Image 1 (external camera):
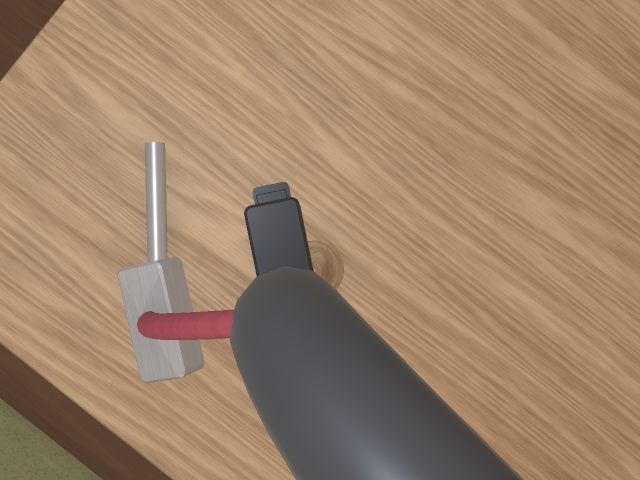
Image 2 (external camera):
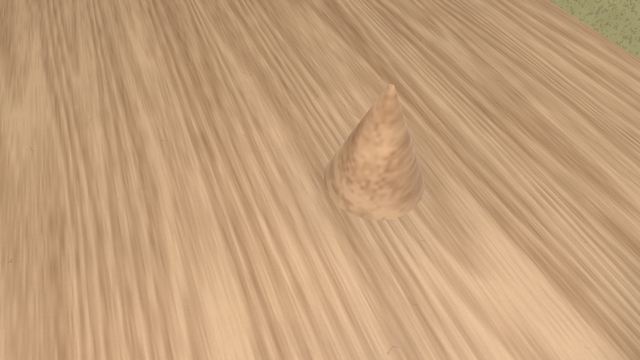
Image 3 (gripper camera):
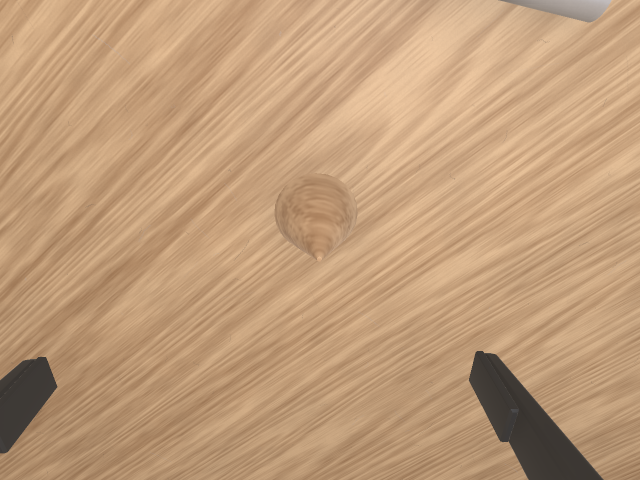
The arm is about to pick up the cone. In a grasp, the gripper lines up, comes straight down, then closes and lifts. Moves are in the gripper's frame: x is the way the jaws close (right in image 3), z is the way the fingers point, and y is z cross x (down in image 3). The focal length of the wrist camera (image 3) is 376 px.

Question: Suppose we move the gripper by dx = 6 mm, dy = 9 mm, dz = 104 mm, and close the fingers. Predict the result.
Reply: It's held firmly, and lifts cleanly.
